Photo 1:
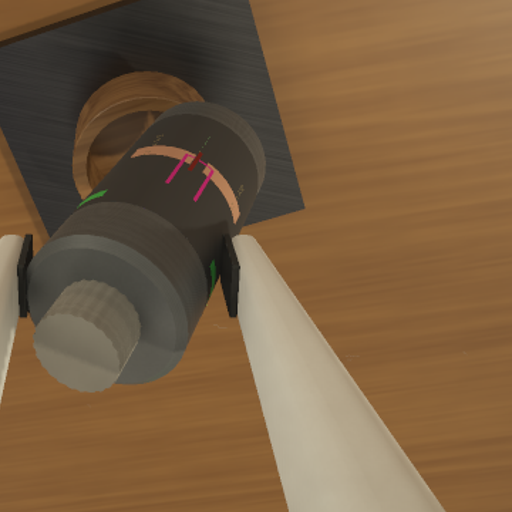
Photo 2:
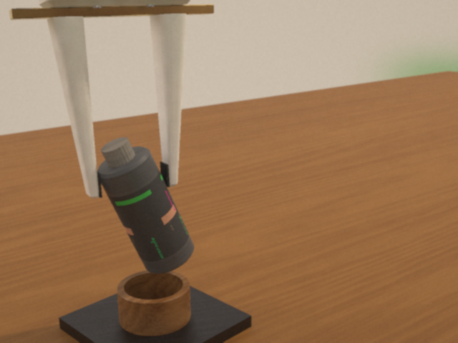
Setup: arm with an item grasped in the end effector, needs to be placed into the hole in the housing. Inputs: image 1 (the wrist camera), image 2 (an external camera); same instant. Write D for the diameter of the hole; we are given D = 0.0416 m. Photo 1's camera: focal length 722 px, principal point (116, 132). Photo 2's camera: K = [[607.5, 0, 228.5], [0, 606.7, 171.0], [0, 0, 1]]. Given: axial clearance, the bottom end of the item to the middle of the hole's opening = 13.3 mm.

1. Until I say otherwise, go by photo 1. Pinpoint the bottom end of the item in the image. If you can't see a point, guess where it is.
(205, 156)

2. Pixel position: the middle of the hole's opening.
(147, 167)

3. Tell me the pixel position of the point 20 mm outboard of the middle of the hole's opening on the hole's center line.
(150, 196)

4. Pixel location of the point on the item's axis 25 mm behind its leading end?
(181, 193)

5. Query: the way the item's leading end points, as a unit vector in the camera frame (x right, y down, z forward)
[0.38, -0.38, 0.84]

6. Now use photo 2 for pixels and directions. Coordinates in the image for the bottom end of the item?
(170, 257)

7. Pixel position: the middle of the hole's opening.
(153, 285)

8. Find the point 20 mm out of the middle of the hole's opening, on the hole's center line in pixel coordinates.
(152, 259)

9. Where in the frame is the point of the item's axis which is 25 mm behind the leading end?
(156, 230)

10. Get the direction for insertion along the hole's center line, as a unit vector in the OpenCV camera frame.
[0.01, 0.96, 0.29]

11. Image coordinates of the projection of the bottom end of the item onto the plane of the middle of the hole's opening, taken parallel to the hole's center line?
(171, 274)

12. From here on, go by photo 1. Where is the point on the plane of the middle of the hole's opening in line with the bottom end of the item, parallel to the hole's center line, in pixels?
(200, 139)

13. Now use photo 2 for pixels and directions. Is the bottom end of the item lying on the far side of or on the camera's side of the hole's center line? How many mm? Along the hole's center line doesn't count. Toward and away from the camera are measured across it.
far side, 15.6 mm

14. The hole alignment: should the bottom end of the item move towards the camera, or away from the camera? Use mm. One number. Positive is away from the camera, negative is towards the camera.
-15.6

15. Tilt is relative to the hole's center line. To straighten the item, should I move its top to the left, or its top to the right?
Top to the right

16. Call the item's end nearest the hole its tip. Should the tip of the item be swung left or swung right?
It should be swung left.

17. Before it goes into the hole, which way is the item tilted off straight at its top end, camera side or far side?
Camera side

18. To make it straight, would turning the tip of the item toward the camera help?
Yes

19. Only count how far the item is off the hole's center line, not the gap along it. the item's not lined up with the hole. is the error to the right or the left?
to the right

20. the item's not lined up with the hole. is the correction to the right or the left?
to the left
